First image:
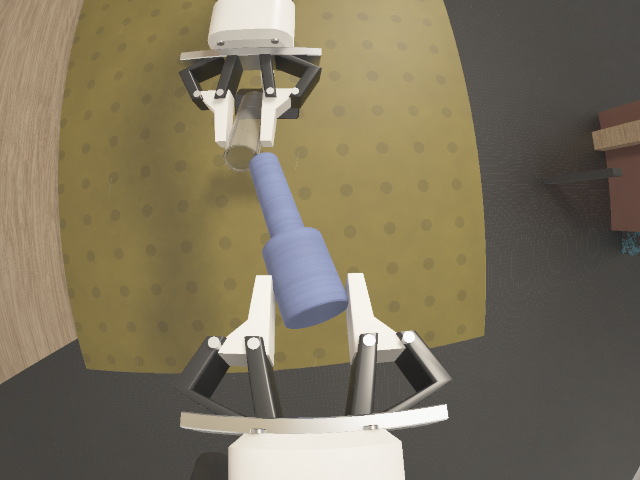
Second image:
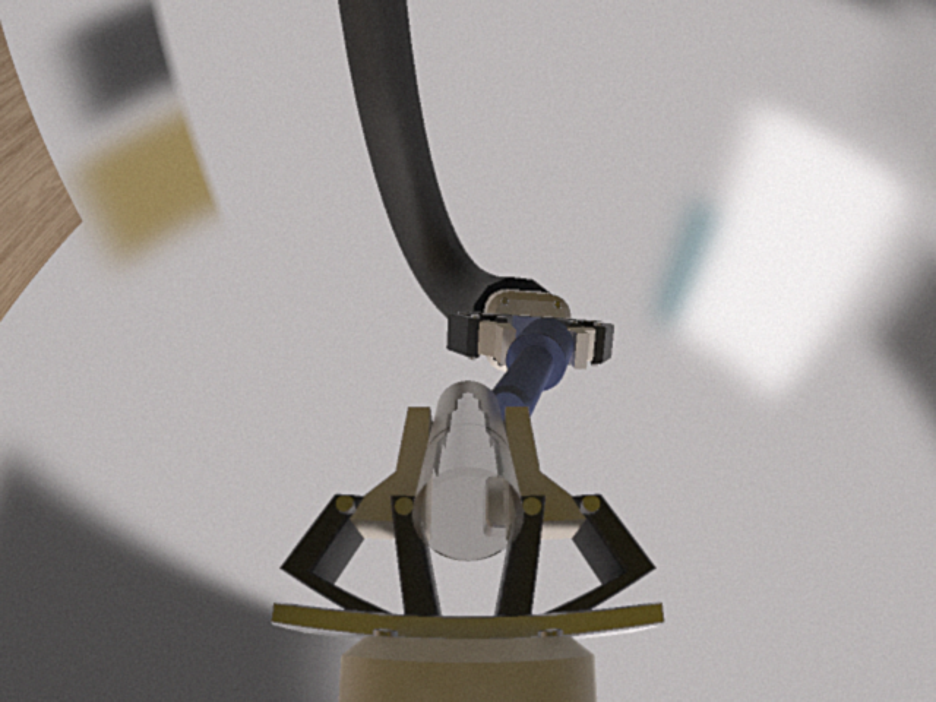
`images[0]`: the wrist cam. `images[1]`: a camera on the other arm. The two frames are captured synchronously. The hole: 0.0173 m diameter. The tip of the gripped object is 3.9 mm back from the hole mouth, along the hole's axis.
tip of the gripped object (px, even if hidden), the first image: [262, 161]
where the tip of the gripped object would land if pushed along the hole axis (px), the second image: [508, 413]
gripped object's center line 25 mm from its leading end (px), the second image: [521, 386]
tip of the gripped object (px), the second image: [507, 410]
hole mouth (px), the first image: [240, 158]

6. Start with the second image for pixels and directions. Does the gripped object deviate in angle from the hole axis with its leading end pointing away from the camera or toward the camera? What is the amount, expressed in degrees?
away, 4°

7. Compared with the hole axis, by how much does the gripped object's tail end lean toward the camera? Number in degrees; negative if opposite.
4
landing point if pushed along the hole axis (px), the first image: [263, 157]

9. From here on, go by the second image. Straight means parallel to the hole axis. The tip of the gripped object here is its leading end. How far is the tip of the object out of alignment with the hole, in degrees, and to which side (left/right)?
19 degrees, left

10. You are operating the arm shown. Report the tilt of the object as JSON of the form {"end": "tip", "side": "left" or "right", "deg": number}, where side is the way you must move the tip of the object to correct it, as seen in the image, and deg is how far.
{"end": "tip", "side": "right", "deg": 19}
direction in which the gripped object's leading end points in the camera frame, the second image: [-0.31, 0.26, -0.92]
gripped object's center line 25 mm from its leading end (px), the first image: [273, 193]

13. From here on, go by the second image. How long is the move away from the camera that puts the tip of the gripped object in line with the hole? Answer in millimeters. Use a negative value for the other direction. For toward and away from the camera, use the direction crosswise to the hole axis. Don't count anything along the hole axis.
-3.0
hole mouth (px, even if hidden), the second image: [467, 410]

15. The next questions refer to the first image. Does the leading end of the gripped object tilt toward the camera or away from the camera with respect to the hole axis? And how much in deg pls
toward, 2°

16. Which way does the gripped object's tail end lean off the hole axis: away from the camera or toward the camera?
away
